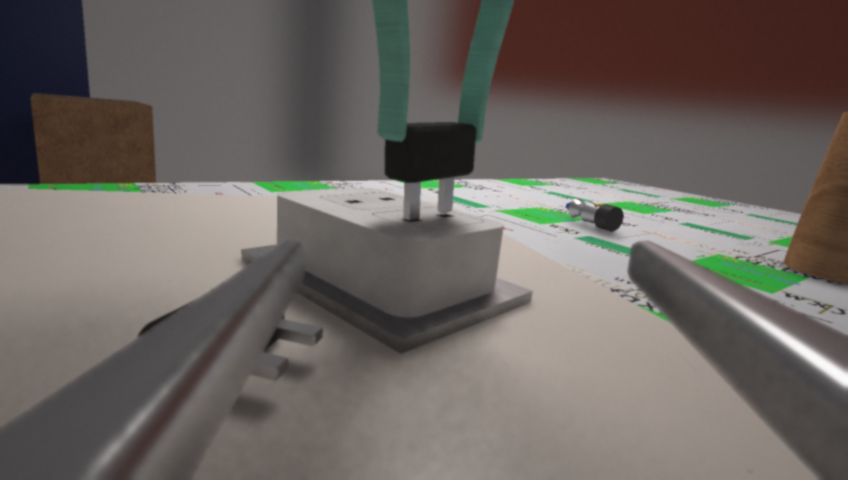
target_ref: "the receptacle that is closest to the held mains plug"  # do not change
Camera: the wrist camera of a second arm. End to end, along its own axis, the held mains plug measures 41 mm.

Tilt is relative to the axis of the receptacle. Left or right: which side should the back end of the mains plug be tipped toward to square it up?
Right
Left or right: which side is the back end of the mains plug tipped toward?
Left
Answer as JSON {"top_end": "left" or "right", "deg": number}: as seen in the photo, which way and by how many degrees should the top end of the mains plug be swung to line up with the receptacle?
{"top_end": "right", "deg": 3}
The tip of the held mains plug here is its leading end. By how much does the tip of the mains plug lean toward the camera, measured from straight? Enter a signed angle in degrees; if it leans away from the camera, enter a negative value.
-3°
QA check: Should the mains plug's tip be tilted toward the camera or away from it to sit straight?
The tip should be tilted 3° toward the camera.
